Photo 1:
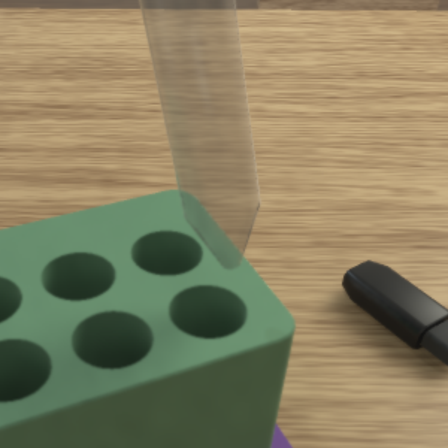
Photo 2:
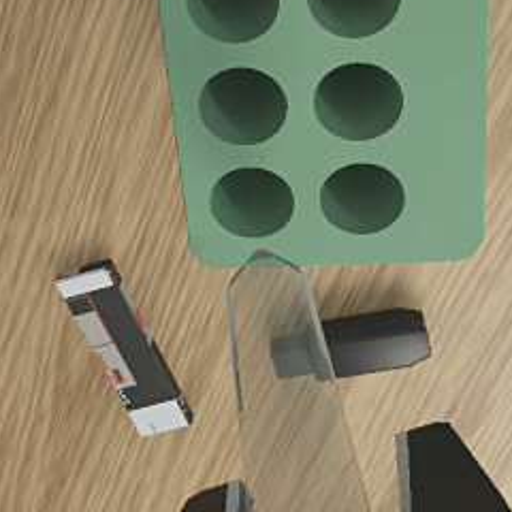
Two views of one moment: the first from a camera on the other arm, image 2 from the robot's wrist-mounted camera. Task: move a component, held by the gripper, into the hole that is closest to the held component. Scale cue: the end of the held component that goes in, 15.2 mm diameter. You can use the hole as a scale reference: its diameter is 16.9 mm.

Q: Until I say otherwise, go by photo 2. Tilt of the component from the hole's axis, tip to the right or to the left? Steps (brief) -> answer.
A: Tip at (261, 257)
50 mm back along its center line: (294, 437)
If it were straight, that would be at (238, 487)
The difference has a component of 50.1 px to the right
At about 7.15 px/mm, that's 50.1 / 7.15 = 7.0 mm
Its back end leans asin(7.0 / 50) = 8° that way, so its tip points to the left
=> left
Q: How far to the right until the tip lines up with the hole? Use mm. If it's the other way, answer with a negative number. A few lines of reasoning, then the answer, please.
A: Tip at (261, 257), hole at (252, 203)
Gap along the axis ≈ 9.6 mm
Pushed straight in, it lands at (264, 227)
Its miss has a component of 14.7 px to the right
Scale that way ≈ 5.03 px/mm
Offset = 14.7 / 5.03 = 2.9 mm
=> -2.9
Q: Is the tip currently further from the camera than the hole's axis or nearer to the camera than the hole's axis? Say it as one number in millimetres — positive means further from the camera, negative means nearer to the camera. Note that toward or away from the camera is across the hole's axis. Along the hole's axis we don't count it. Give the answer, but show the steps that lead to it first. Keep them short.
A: Photo 2: tip at (261, 257), hole at (252, 203)
Photo 1: tip at (231, 264), hole at (207, 310)
Let g be the gap along the axis, d the offset away from photo 2's camera, and s the offset to the right in photo 2
s ≈ 2.9 mm
In photo 2 it looks 9.9 mm out along the axis: 0.58 g + 0.81 d - 0.01 s = 9.9
In photo 1 it looks 4.1 mm across the axis (right is positive): 0.94 d - 0.33 s = 4.1
Solving: g = 9.6 mm, d = 5.4 mm
=> 5.4
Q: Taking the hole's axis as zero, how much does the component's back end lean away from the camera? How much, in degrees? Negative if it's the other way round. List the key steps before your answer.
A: Tip at (261, 257)
50 mm back along its center line: (294, 437)
If it were straight, that would be at (238, 487)
The difference has a component of 47.1 px nearer to the camera
At about 5.18 px/mm, that's 47.1 / 5.18 = 9.1 mm
Its back end leans asin(9.1 / 50) = 10° that way, so its tip points further from the camera
=> -10
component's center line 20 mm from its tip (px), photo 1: (216, 178)
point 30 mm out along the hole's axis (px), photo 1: (217, 191)
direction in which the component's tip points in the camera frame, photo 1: [0.21, 0.75, 0.62]
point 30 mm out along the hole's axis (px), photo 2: (238, 309)
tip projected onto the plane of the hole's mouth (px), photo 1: (227, 298)
